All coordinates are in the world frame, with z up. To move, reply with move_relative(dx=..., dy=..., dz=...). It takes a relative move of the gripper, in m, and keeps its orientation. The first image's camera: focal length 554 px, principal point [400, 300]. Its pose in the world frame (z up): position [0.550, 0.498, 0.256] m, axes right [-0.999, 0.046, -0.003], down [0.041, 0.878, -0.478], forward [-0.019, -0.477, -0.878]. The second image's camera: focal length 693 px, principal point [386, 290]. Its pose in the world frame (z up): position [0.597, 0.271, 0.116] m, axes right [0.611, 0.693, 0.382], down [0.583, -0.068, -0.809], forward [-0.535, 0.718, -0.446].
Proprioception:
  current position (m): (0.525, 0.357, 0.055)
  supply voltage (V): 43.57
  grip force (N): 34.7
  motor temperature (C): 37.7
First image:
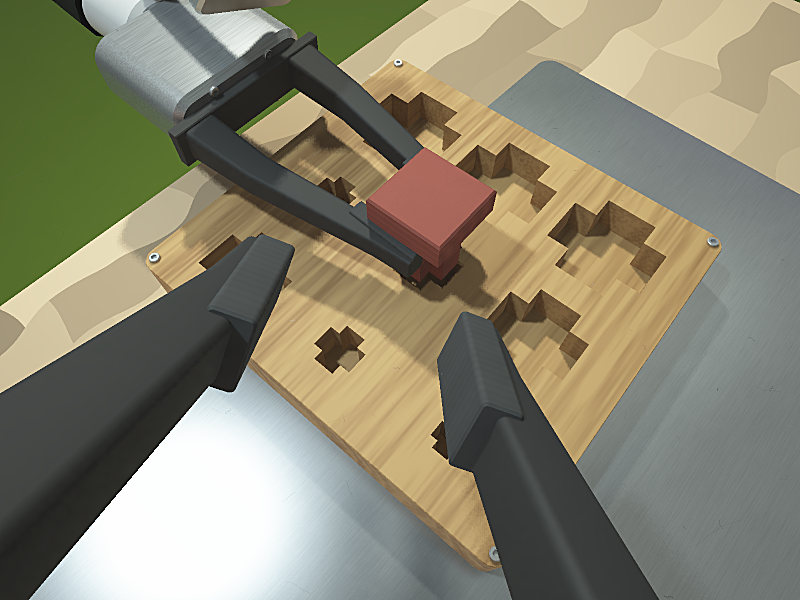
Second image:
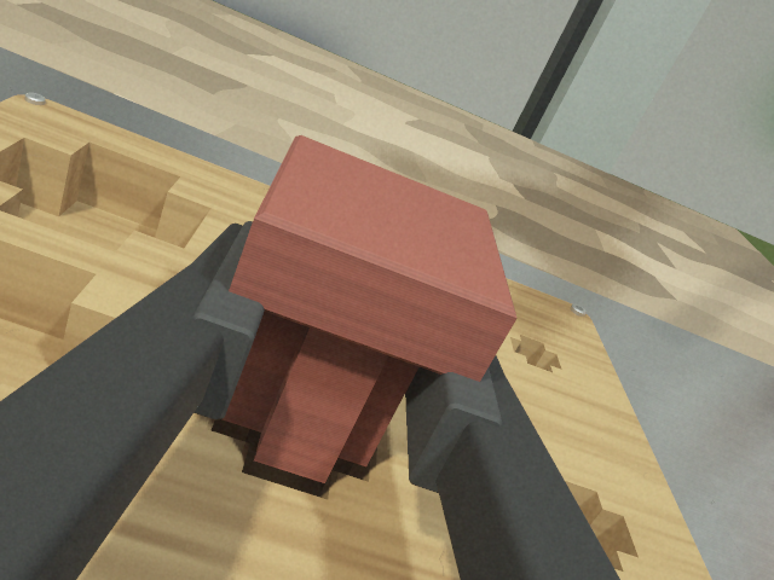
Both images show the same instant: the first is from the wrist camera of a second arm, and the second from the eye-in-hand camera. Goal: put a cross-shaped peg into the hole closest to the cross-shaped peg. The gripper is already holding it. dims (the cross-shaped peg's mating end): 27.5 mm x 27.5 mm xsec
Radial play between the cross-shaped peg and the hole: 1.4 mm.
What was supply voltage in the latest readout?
43.57 V
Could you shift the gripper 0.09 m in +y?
move_relative(dx=0.000, dy=0.090, dz=0.000)
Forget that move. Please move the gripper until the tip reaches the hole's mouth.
move_relative(dx=0.000, dy=0.001, dz=-0.002)
